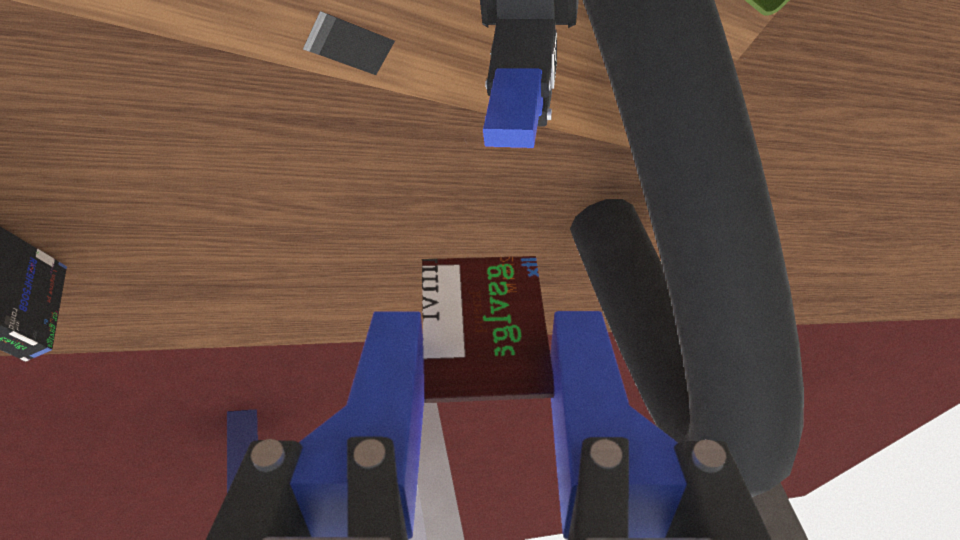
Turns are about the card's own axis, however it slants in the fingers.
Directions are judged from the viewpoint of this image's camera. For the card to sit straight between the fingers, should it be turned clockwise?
no
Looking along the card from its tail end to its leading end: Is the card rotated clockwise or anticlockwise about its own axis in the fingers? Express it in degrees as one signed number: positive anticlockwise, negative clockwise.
-3
